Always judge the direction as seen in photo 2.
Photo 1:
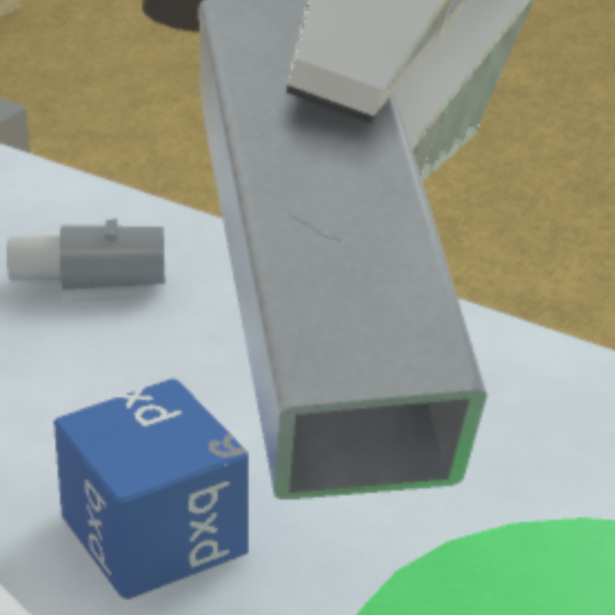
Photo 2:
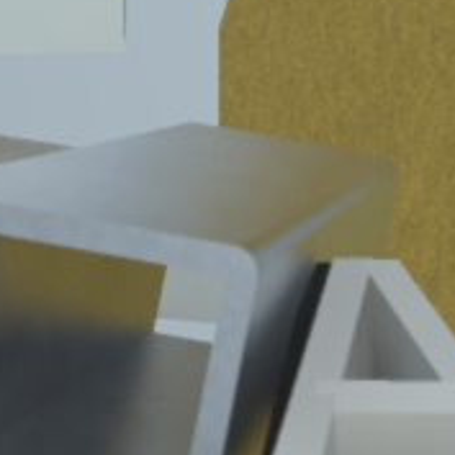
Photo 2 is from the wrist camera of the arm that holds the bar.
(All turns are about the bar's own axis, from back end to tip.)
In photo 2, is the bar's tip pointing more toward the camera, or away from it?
away

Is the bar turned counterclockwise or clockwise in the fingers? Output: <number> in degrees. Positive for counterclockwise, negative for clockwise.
-10

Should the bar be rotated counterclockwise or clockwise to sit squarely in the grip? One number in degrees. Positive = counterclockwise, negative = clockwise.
10
